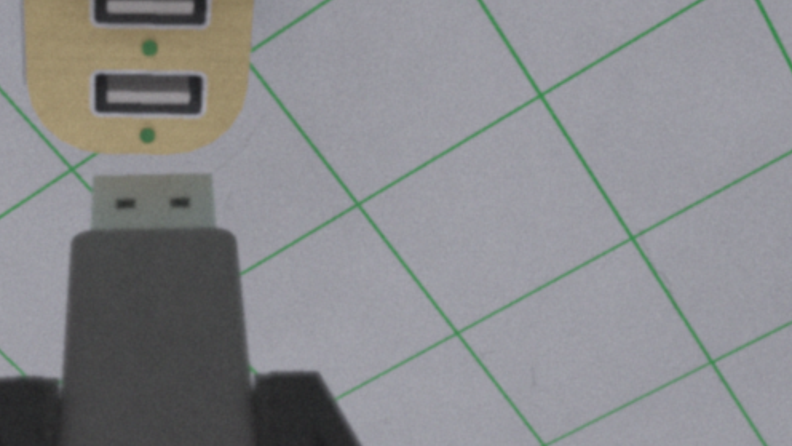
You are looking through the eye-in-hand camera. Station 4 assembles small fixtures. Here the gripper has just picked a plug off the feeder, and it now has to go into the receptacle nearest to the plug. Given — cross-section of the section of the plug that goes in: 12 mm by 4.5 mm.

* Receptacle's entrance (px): [148, 94]
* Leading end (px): [152, 192]
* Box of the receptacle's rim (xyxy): [93, 72, 204, 115]
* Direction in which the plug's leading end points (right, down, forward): [-0.01, -0.61, 0.80]
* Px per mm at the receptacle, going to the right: 8.5
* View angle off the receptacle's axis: 28°
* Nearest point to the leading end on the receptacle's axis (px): [150, 216]
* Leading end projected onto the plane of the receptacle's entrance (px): [150, 71]
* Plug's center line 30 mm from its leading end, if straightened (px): [156, 381]
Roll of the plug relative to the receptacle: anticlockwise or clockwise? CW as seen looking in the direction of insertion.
Anticlockwise
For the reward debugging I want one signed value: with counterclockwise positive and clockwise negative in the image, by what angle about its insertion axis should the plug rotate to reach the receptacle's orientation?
-2°
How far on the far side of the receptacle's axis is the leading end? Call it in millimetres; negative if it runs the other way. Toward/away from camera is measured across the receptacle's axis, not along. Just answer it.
-3
